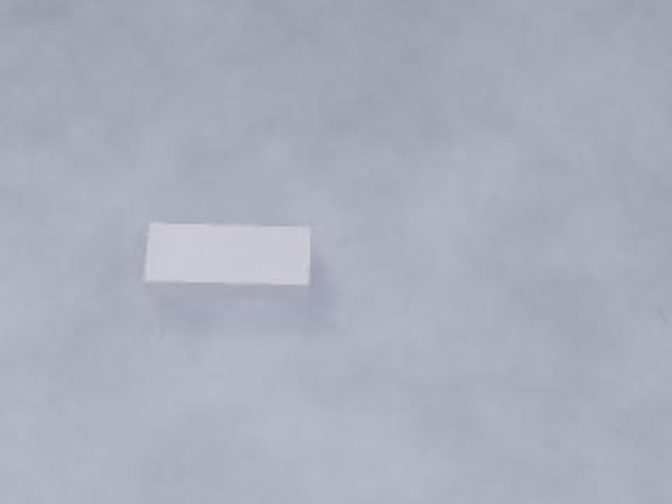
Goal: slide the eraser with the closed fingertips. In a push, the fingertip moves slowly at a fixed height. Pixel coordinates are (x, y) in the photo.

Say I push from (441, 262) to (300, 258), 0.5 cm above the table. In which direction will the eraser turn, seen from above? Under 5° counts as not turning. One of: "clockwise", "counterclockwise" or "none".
none
